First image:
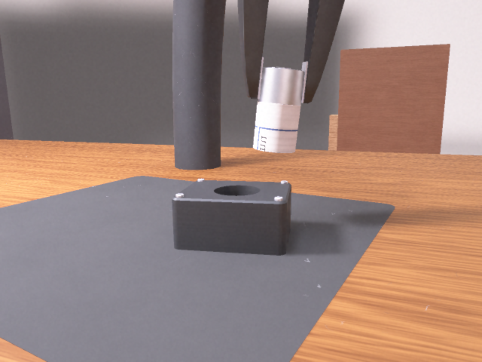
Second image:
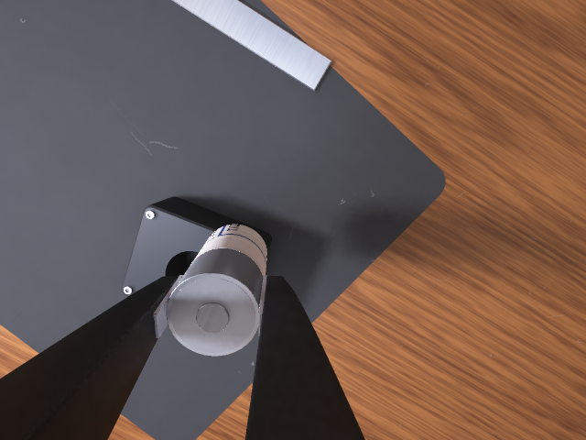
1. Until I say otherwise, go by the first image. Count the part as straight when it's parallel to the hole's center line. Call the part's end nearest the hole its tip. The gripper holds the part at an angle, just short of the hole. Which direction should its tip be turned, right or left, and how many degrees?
Right, 5.7 degrees
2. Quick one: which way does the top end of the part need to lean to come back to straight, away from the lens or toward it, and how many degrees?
Away from the lens, 1.6°
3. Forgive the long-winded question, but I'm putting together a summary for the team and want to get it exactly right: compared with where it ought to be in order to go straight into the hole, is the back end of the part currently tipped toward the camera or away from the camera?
Toward
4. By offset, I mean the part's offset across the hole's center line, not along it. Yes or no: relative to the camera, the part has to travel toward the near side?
Yes
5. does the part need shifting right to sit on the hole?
no
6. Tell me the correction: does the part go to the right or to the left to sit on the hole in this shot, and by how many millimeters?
To the left, 28.1 millimeters
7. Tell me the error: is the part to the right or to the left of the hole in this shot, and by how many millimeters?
To the right, 28.1 millimeters
